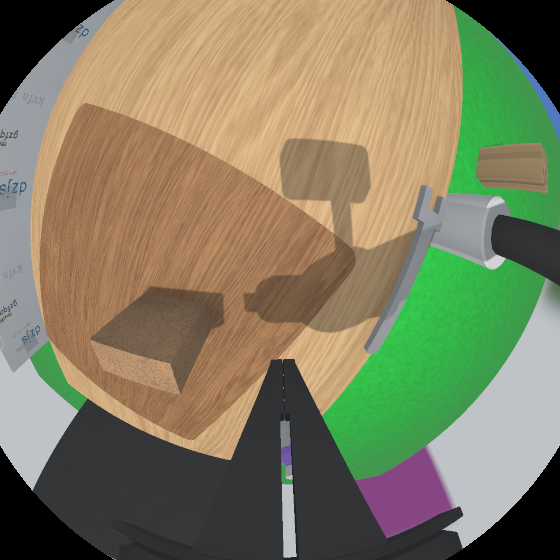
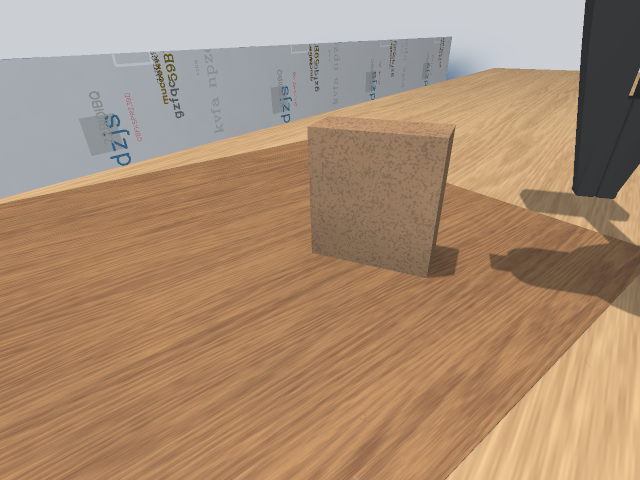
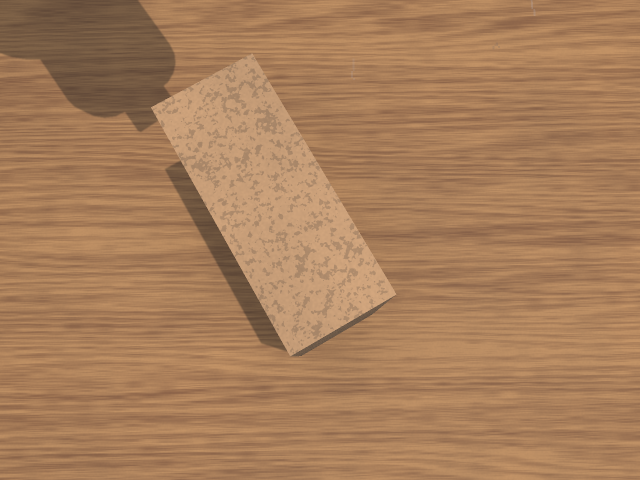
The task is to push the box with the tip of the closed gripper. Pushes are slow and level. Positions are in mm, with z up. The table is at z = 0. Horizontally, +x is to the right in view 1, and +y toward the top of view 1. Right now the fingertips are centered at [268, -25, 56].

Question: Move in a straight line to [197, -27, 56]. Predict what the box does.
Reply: It slides along with almost no turn.

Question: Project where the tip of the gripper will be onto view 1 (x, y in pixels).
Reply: [184, 360]

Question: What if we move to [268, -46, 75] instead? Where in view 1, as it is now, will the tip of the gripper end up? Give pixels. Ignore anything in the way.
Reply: [282, 403]

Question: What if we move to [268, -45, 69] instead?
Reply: [283, 395]
